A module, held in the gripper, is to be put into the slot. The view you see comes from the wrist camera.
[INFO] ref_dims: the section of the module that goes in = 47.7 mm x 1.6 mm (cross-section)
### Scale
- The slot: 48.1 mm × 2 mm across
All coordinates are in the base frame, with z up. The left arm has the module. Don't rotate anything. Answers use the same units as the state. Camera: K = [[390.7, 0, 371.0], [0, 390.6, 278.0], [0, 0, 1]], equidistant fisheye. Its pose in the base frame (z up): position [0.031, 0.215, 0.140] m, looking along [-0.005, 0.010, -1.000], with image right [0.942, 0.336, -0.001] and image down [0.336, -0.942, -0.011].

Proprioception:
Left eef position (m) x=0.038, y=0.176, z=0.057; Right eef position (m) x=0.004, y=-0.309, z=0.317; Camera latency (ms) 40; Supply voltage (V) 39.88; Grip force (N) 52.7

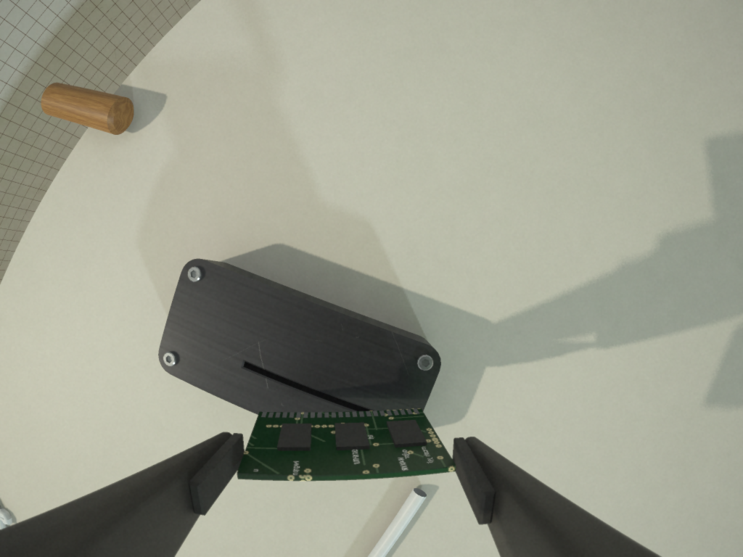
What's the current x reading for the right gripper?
0.004 m
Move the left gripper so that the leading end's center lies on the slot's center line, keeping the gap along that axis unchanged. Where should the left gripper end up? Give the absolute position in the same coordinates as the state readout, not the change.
x=0.028, y=0.176, z=0.057
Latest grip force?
52.7 N
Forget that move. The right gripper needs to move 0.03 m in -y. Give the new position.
x=0.004, y=-0.339, z=0.317
